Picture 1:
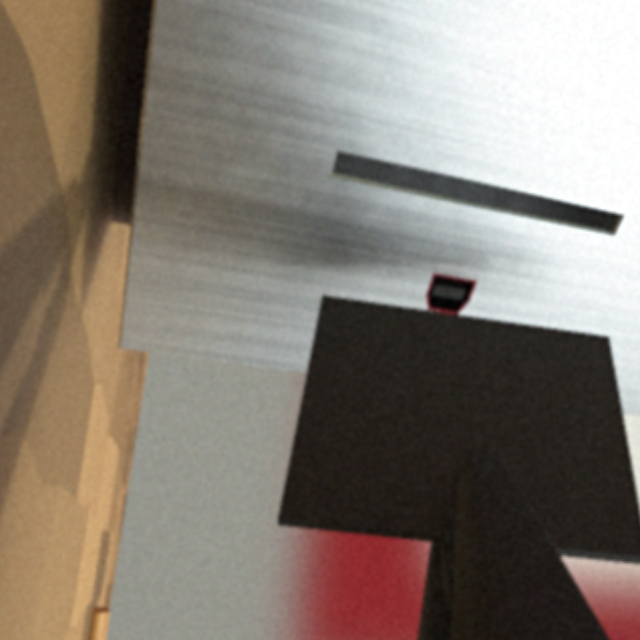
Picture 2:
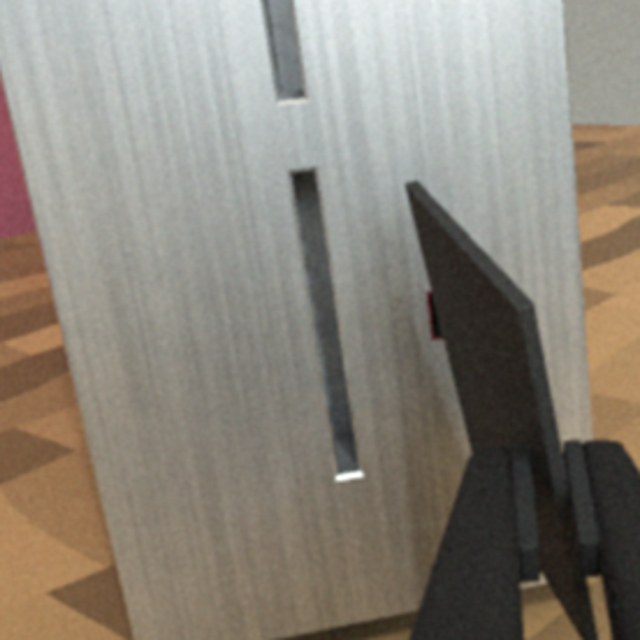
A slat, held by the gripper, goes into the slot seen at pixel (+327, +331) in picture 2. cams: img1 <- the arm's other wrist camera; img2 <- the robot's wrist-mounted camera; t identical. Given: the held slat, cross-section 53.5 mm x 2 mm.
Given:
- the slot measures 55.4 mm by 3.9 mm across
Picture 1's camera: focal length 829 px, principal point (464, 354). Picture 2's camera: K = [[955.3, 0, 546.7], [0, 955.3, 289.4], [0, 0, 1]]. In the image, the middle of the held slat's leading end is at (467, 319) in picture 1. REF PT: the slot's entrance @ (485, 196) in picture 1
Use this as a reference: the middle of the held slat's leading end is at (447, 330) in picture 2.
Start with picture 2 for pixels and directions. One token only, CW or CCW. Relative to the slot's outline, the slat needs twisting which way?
CW
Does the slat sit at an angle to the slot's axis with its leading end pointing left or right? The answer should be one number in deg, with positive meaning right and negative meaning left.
-8
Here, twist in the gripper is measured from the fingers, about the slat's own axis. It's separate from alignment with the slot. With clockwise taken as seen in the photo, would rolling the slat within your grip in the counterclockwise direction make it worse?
Yes
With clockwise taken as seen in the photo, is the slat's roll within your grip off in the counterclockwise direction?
Yes
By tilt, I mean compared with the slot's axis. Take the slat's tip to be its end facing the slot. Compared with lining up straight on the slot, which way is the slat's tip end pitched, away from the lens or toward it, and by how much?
Toward the lens, 10°
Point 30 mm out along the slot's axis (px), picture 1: (524, 287)
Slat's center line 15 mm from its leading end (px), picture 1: (467, 377)
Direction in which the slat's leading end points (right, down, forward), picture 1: [0.00, -0.69, 0.72]
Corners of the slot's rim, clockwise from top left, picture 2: (290, 173), (315, 170), (359, 473), (337, 477)
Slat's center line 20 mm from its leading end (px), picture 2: (487, 387)
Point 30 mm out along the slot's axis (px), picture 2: (331, 395)
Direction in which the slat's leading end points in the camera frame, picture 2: [-0.39, -0.38, 0.84]
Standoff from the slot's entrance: 11.5 mm
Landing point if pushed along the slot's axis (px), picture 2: (438, 310)
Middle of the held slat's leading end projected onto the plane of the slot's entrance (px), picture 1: (456, 284)
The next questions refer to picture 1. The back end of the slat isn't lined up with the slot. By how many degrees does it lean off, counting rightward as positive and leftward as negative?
-12°
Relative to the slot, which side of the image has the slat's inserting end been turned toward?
Right
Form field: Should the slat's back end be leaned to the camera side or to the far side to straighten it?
The back end should be leaned 2° to the camera side.
